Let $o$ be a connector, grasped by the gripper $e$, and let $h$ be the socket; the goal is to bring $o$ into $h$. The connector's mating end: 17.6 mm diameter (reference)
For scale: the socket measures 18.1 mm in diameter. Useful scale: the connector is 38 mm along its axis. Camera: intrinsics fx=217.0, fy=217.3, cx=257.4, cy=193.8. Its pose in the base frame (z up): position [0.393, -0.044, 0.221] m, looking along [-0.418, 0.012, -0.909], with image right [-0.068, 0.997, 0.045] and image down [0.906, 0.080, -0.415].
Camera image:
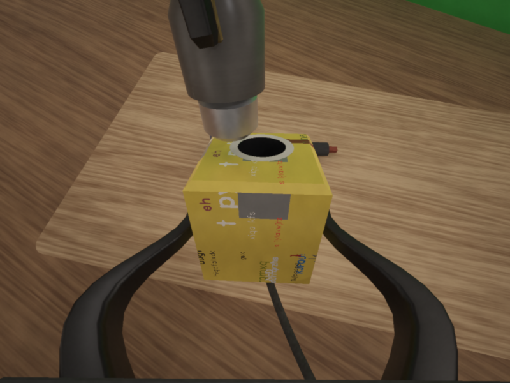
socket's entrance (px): (261, 146)
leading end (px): (232, 131)
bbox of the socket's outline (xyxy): [237, 137, 286, 157]
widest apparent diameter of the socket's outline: 48 px
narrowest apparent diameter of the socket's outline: 20 px
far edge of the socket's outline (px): (260, 137)
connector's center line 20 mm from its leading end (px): (223, 63)
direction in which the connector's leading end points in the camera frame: [0.03, 0.71, 0.70]
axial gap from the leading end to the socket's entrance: 7.5 mm
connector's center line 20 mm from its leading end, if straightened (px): (227, 61)
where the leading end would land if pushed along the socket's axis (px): (233, 152)
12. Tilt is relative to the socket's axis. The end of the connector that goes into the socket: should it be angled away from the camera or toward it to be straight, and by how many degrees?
Toward the camera, 8°
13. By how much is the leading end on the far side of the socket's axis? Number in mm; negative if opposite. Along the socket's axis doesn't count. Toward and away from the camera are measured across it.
-5.0
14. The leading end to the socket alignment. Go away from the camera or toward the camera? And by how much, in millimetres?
5.0 mm away
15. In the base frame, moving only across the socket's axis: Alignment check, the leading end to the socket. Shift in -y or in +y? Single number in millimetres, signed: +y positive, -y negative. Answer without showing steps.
9.9
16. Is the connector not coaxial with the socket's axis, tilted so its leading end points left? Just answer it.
no
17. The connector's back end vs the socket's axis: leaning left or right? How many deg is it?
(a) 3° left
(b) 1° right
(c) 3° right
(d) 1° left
a
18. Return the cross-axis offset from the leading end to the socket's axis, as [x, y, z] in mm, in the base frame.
[-5.4, 9.9, -2.3]
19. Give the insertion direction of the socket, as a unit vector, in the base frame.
[0.48, 0.06, -0.87]
